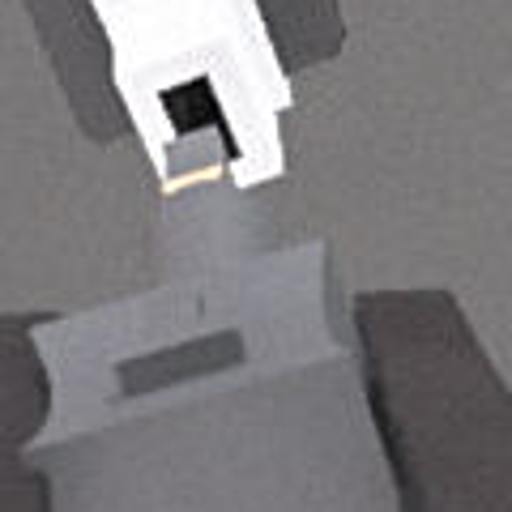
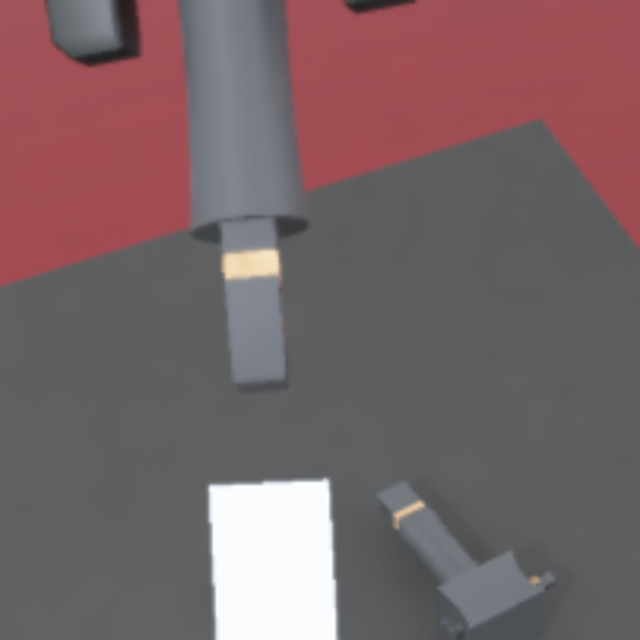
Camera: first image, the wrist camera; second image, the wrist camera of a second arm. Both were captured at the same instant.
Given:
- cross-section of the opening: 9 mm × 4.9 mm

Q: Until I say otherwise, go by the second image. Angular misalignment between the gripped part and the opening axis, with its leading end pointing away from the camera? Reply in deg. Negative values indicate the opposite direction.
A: 5
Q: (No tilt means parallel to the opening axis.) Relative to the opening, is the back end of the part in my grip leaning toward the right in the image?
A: No
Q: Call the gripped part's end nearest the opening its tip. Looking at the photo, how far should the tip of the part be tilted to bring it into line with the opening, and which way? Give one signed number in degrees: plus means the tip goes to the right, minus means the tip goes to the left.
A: -2°
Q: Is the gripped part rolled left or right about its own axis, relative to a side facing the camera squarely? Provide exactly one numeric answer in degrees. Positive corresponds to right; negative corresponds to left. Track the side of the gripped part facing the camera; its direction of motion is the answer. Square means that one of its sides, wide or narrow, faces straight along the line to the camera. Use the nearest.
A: -3
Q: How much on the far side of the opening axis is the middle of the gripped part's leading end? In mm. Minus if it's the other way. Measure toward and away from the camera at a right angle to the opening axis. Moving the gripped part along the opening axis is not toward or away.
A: 0
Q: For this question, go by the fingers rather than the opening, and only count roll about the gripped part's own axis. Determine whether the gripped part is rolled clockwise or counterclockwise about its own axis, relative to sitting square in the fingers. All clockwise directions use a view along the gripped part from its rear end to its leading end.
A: Counterclockwise
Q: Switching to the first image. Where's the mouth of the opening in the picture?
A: x=200, y=125
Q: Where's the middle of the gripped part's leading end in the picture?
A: x=205, y=178
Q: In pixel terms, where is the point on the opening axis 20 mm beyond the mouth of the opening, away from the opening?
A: x=211, y=239
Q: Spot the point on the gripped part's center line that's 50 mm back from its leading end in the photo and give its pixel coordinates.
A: x=236, y=490
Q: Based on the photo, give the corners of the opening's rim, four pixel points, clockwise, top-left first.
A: x=154, y=91, x=207, y=72, x=244, y=157, x=193, y=176
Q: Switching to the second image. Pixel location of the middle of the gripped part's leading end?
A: x=262, y=386
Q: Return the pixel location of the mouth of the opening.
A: x=268, y=495
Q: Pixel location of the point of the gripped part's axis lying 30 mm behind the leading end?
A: x=235, y=45
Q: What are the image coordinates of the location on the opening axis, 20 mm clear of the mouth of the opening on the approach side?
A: x=256, y=274
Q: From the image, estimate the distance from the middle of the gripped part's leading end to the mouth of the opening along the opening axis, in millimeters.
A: 10 mm
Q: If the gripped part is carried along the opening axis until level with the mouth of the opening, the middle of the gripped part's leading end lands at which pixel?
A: x=268, y=495
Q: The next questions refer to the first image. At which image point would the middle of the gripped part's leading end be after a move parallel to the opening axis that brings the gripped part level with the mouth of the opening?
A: x=200, y=125
